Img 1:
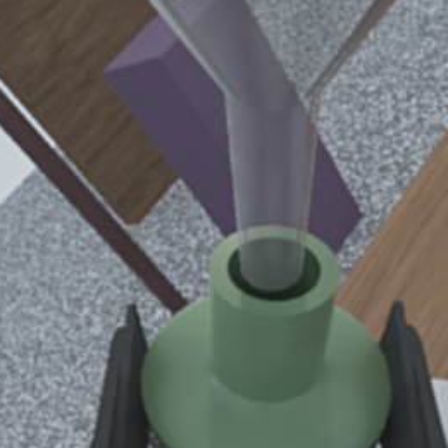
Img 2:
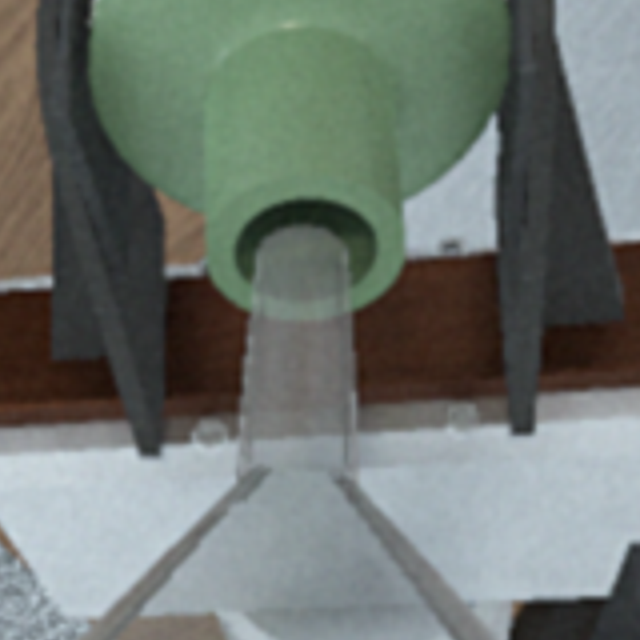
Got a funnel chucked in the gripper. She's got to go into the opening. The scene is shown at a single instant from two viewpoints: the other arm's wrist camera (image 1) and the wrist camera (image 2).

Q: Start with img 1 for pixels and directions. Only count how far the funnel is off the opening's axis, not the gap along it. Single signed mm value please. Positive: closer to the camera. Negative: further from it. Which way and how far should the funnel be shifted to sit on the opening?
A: -0.6
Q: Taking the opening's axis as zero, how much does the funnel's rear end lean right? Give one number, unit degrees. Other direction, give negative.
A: -3
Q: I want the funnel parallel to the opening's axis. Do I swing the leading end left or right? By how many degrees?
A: left, 3 degrees
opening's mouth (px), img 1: (274, 267)
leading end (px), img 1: (271, 269)
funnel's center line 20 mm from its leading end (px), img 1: (272, 142)
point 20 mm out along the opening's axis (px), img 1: (283, 141)
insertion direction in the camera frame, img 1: [-0.02, 0.67, 0.75]
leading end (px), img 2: (302, 259)
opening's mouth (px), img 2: (305, 252)
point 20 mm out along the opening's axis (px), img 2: (312, 423)
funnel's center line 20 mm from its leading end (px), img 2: (298, 431)
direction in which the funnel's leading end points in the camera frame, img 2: [0.06, -0.86, 0.51]
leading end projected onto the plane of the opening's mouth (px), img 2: (302, 257)
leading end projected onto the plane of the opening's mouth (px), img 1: (271, 270)
